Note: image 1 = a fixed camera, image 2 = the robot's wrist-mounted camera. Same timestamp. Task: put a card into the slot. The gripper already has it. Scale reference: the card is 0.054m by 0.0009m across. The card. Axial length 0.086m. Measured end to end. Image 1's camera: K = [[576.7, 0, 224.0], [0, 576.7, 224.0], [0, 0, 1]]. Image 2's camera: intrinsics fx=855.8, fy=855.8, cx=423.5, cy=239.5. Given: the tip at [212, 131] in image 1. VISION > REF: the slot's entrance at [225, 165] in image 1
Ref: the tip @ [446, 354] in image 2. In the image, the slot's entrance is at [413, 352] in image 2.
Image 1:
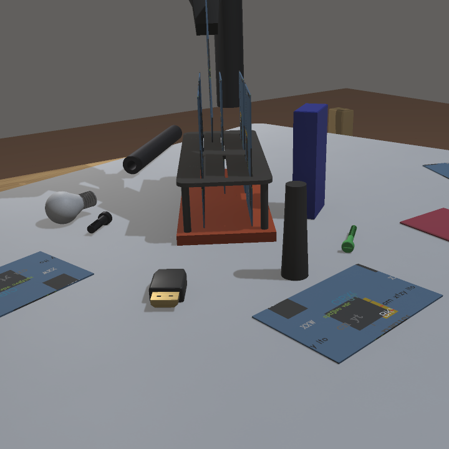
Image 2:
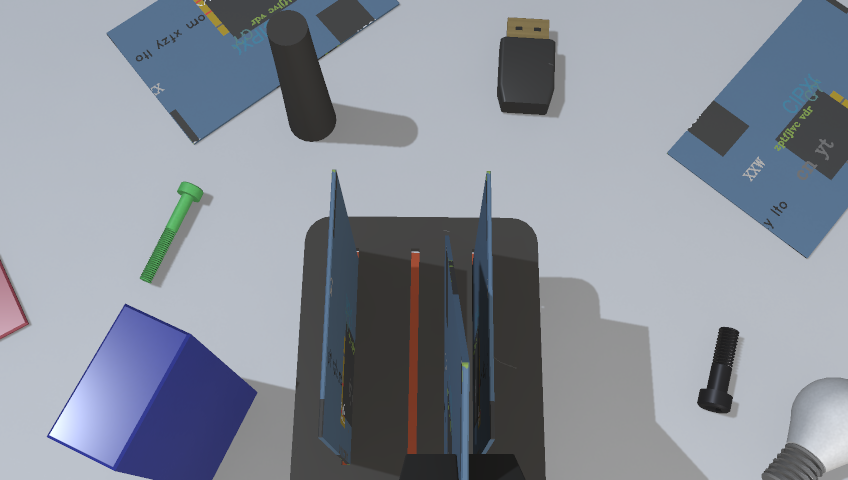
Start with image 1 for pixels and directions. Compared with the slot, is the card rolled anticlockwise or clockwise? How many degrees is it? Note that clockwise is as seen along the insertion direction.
anticlockwise, 1°
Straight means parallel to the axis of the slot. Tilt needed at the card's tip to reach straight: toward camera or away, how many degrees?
Away, 30°
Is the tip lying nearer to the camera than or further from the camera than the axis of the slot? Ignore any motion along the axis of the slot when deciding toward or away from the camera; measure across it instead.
further
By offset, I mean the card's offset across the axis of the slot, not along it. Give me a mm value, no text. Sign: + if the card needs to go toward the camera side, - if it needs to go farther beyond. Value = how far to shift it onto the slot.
5.1
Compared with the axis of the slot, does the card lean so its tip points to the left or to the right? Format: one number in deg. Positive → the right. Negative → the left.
1
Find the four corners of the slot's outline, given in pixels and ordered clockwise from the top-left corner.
[222, 155], [225, 155], [228, 177], [224, 177]
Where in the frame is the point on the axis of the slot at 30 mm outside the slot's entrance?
[223, 122]
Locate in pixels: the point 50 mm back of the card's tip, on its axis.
[208, 60]
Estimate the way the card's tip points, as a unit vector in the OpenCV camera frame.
[0.05, 0.99, -0.15]
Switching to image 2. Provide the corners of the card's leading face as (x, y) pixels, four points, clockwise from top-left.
[444, 241], [448, 241], [447, 461], [443, 461]
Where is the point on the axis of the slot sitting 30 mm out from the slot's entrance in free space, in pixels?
[411, 323]
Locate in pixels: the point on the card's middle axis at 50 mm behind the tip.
[454, 448]
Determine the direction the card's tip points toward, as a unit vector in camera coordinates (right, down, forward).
[0.00, -0.18, 0.98]
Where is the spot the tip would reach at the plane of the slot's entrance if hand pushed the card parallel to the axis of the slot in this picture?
[444, 373]
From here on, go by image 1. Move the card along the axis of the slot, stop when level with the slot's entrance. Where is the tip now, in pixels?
[213, 164]
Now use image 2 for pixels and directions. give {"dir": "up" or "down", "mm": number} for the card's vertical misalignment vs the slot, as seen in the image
{"dir": "down", "mm": 5.3}
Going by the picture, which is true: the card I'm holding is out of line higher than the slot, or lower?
lower
